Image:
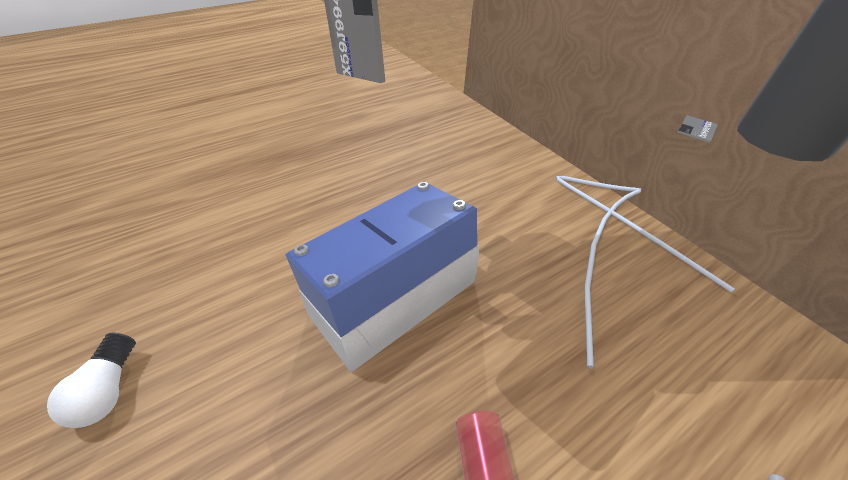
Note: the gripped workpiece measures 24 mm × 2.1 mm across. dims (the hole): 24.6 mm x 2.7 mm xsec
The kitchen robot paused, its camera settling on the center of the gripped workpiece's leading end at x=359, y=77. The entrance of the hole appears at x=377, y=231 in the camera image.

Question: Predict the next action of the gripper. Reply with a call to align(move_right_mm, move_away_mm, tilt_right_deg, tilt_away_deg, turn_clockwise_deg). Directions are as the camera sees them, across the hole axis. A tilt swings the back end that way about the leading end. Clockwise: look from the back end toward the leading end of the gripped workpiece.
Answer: align(-4.9, -2.4, -3, -2, 4)
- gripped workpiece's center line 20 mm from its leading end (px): x=350, y=6
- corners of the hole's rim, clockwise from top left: x=359, y=221, x=364, y=218, x=397, y=242, x=392, y=245
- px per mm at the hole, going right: 2.4
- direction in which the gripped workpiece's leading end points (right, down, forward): [0.05, 0.80, 0.59]
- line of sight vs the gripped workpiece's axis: 77.6°
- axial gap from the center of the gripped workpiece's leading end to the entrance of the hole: 61.2 mm
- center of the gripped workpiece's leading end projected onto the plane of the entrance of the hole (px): x=388, y=225
